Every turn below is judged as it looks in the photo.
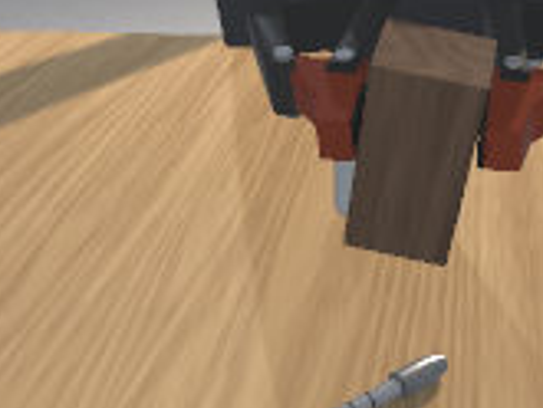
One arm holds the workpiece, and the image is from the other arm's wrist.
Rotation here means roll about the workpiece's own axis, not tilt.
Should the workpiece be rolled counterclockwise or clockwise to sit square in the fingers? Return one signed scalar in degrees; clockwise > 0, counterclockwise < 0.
-11

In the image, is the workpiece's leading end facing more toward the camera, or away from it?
toward

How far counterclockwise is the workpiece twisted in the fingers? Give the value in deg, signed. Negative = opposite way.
-11
